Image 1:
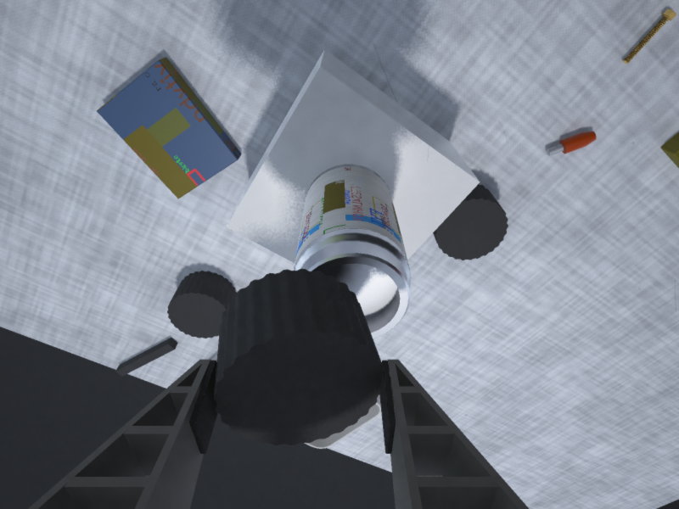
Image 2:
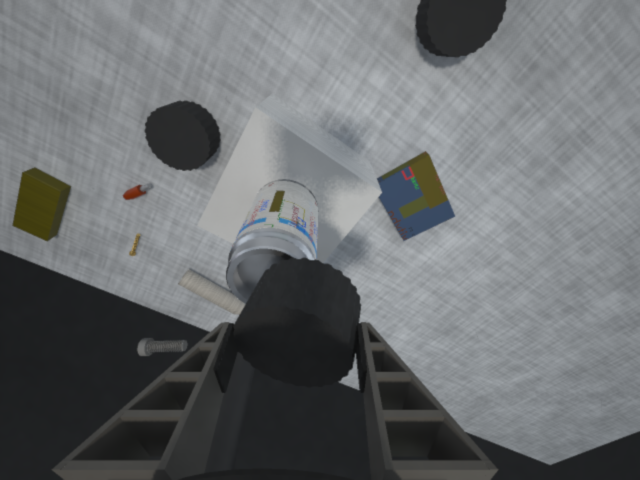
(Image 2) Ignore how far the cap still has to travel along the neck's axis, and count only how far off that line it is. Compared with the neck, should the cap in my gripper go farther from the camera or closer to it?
It should go farther from the camera.
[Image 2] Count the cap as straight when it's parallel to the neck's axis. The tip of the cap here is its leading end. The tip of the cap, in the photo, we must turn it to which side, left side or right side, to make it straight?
left
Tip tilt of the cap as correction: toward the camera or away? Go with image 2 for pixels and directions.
As correction, the tip should be tilted 2.8° away from the camera.
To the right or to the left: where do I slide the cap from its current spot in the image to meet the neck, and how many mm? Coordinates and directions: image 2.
To the left, 22.5 mm
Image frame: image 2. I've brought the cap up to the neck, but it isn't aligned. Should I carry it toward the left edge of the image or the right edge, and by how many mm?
The left edge, 22.5 mm
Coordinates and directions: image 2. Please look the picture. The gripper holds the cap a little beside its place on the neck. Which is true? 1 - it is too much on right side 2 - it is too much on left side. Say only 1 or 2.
1
